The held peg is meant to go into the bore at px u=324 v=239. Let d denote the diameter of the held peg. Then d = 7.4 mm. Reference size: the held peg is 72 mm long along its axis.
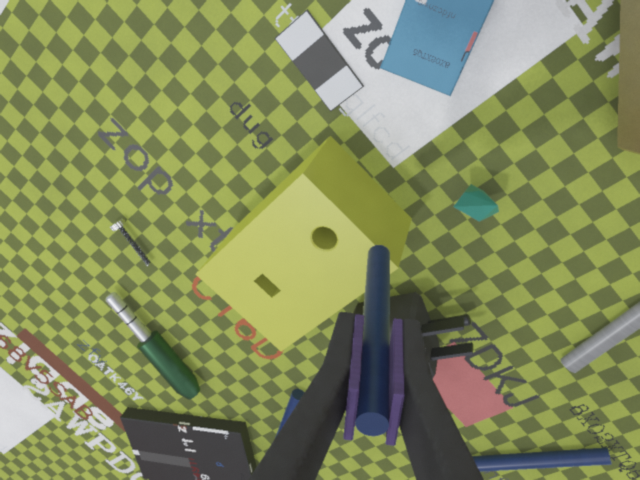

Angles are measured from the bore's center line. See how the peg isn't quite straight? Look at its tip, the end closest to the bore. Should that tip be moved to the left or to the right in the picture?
Right
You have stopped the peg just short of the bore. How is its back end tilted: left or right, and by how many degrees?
Right, 8°
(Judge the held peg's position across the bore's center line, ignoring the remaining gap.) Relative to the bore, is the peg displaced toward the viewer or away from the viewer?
Toward the viewer
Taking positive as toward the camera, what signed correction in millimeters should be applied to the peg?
-9 mm
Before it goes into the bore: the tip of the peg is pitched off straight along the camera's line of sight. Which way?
Away from the lens
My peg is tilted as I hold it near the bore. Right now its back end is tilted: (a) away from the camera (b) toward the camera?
b
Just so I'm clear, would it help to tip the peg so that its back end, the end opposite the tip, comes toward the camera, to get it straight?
No
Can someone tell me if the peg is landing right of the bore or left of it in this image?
It's landing right of it.
